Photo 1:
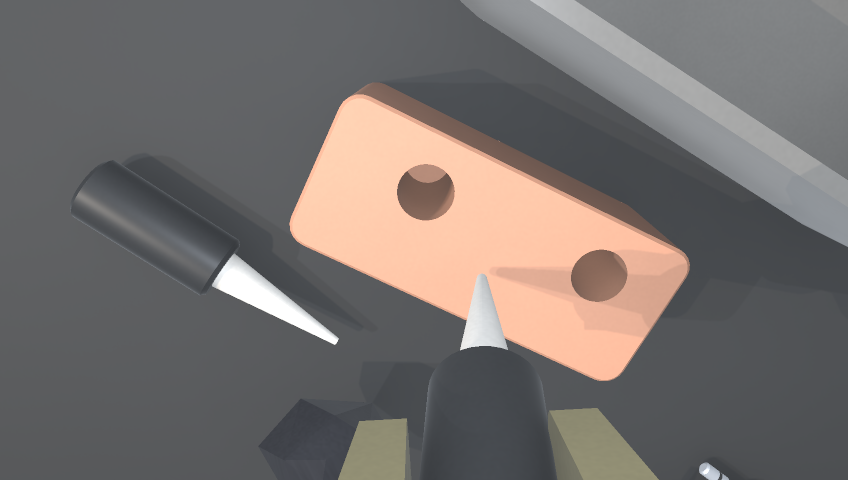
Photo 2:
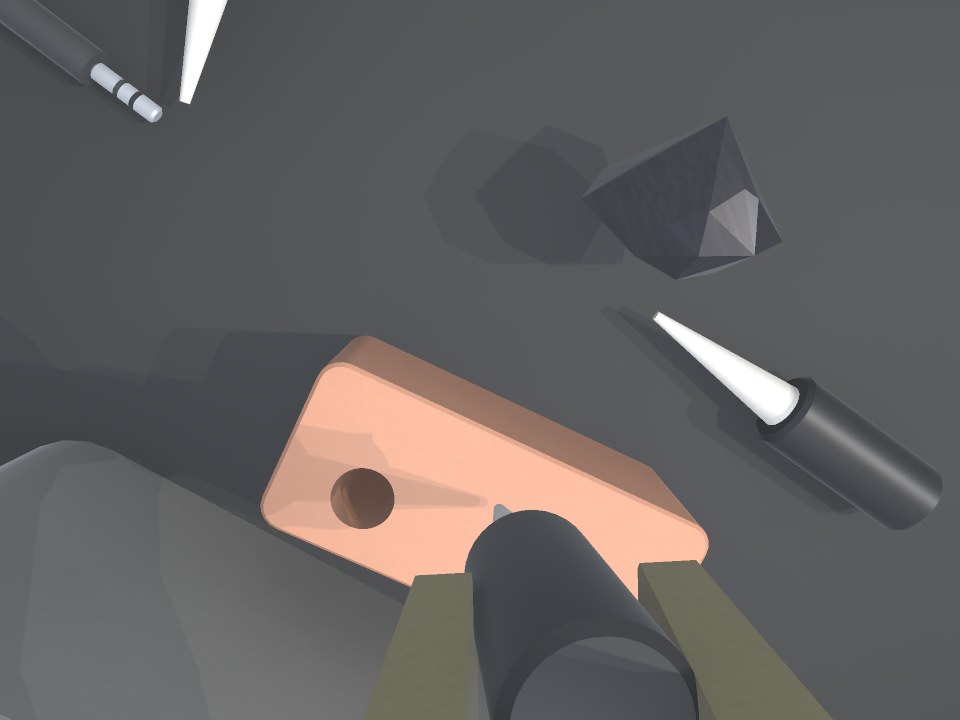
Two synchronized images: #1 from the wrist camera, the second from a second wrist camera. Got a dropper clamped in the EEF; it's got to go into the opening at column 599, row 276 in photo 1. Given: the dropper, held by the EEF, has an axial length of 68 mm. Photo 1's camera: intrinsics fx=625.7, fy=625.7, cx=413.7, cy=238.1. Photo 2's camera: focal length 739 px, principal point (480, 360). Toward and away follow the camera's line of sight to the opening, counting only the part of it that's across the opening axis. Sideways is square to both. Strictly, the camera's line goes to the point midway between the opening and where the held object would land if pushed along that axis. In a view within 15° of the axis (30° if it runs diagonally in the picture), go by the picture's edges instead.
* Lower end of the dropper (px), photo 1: (481, 278)
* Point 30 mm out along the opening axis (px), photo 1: (651, 350)
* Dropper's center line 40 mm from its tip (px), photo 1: (486, 427)
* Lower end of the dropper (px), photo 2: (499, 509)
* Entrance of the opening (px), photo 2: (362, 498)
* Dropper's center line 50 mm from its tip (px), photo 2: (557, 632)
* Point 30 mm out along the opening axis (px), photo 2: (332, 581)
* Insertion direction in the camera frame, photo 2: [-0.03, -0.16, 0.99]
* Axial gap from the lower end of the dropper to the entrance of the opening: 3.6 mm
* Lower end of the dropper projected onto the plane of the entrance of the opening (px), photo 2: (497, 501)
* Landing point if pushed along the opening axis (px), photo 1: (480, 271)
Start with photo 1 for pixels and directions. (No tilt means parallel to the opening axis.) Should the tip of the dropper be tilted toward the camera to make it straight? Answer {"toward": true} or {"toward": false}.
{"toward": false}
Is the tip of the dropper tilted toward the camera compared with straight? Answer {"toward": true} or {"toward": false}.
{"toward": true}
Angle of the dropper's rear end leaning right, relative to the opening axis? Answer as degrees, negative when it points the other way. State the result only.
-6
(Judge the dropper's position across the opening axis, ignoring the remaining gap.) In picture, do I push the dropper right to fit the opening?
Yes
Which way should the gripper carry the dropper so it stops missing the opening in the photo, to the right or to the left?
It should carry it to the right.
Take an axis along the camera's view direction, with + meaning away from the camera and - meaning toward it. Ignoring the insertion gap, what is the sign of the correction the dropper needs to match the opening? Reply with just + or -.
+
